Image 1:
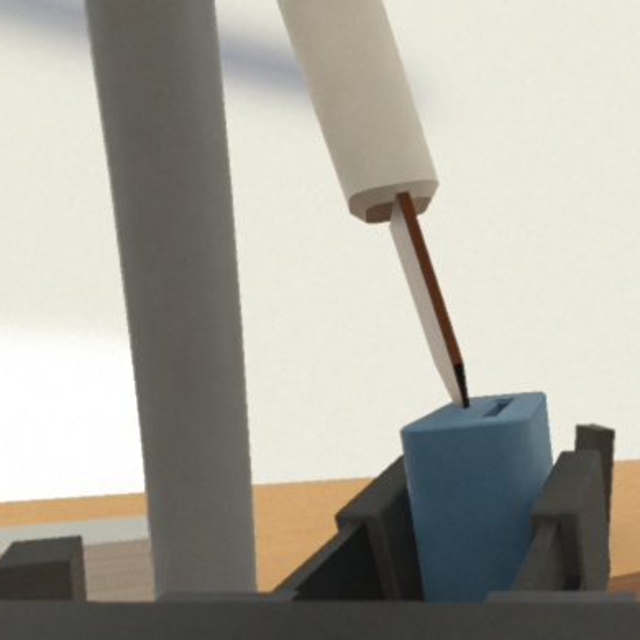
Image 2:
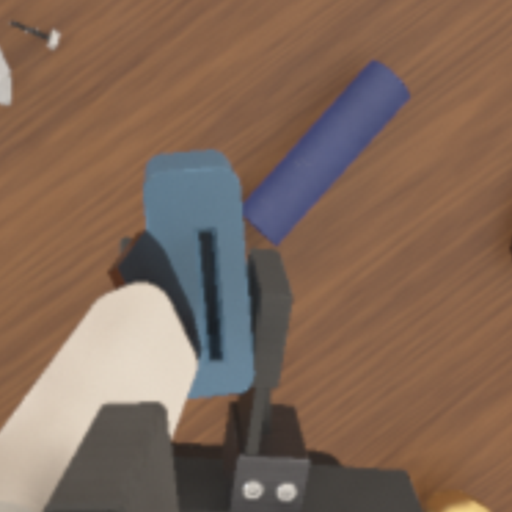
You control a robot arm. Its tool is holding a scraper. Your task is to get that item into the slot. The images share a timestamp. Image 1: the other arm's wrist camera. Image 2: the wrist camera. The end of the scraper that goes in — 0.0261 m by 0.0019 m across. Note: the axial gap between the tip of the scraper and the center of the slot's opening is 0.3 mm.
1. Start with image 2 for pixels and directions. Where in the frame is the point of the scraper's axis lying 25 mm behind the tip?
(155, 320)
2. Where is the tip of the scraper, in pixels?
(176, 280)
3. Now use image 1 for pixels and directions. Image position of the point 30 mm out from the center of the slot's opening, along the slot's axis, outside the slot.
(473, 229)
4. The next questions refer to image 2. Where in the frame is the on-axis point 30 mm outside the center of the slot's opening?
(219, 340)
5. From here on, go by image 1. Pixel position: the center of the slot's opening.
(494, 406)
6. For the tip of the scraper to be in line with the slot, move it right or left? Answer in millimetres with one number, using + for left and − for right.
-5.7
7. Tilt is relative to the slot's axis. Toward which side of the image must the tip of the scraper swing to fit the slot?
Left
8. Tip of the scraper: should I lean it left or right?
Left.
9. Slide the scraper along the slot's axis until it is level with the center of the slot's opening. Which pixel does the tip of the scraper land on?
(461, 407)
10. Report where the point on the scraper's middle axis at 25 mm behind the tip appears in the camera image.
(416, 267)
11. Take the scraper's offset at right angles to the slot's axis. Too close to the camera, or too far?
Too far.
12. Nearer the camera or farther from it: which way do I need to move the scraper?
Nearer the camera.
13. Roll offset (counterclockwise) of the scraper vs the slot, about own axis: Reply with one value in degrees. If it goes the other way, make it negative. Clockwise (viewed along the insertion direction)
19
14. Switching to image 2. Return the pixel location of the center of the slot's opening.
(211, 298)
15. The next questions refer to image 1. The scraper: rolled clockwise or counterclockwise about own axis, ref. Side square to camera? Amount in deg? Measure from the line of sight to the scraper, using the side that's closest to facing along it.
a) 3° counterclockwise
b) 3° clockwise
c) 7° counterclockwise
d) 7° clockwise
c
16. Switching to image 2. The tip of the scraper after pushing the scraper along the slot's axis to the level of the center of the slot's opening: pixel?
(176, 280)
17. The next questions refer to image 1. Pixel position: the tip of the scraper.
(461, 405)
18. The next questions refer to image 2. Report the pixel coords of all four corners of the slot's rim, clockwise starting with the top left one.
(198, 232), (212, 231), (223, 361), (209, 363)
